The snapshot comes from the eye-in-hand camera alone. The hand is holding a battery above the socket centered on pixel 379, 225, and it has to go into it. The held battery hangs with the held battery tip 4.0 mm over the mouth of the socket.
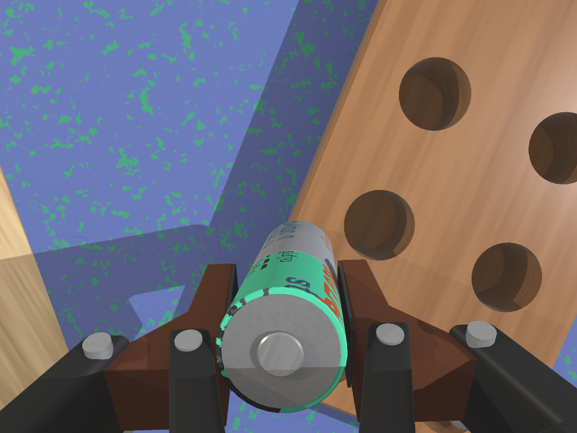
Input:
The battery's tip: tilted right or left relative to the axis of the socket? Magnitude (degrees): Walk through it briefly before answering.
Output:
Tip at (297, 254)
50 mm back along its center line: (288, 310)
If it were straight, that would be at (305, 294)
The difference has a component of 16.9 px left
At about 5.06 px/mm, that's 16.9 / 5.06 = 3.3 mm
Its rear end leans asin(3.3 / 50) = 4° that way, so its tip points right
Answer: right, 4°
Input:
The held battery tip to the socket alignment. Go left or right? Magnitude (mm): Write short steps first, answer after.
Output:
Tip at (297, 254), socket at (379, 225)
Gap along the axis ≈ 4.0 mm
Pushed straight in, it lands at (297, 252)
Its miss has a component of 81.6 px left
Scale that way ≈ 3.26 px/mm
Offset = 81.6 / 3.26 = 25.0 mm
Answer: right, 25.0 mm
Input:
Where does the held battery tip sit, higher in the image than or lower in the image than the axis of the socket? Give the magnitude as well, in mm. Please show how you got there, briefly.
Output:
Tip at (297, 254), socket at (379, 225)
Gap along the axis ≈ 4.0 mm
Pushed straight in, it lands at (297, 252)
Its miss has a component of 27.5 px toward the bottom of the picture
Scale that way ≈ 3.24 px/mm
Offset = 27.5 / 3.24 = 8.5 mm
Answer: lower, 8.5 mm
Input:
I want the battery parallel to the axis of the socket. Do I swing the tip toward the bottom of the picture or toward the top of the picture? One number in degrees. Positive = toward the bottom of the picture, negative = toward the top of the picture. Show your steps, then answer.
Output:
Tip at (297, 254)
50 mm back along its center line: (288, 310)
If it were straight, that would be at (305, 294)
The difference has a component of 16.4 px toward the bottom of the picture
At about 4.98 px/mm, that's 16.4 / 4.98 = 3.3 mm
Its rear end leans asin(3.3 / 50) = 4° that way, so its tip points toward the top of the picture
Answer: 4
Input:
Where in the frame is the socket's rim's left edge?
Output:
(343, 225)
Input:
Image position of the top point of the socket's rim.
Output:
(379, 189)
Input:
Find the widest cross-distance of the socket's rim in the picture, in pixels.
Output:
71 px
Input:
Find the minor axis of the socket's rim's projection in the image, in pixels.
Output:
70 px
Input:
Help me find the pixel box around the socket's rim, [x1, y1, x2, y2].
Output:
[343, 189, 414, 260]
